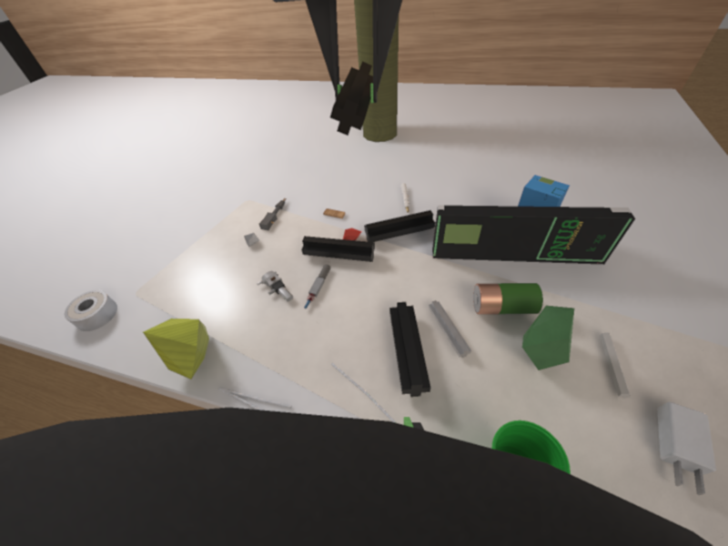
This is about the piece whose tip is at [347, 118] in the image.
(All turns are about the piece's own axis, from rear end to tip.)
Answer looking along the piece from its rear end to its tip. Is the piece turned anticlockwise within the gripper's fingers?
yes

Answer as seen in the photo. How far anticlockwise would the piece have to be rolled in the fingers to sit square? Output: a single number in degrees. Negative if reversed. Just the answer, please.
23

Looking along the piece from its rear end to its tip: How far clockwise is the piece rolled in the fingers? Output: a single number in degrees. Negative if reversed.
-23
